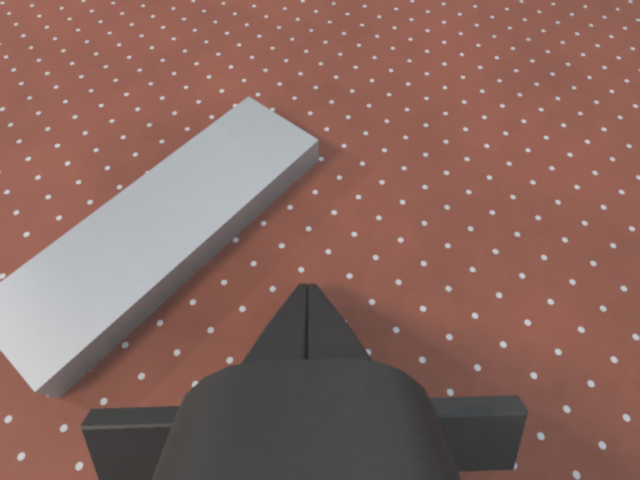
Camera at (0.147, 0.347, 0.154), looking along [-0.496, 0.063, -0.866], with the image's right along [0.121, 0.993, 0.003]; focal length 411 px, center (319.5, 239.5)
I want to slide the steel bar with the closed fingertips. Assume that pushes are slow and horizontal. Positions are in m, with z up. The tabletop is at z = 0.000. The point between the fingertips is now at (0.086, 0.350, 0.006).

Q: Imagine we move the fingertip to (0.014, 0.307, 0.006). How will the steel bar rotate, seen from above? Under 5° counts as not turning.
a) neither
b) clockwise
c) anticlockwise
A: c

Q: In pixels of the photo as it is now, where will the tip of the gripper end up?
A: (199, 163)

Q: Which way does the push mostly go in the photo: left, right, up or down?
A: up

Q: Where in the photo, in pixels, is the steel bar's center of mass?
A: (169, 222)
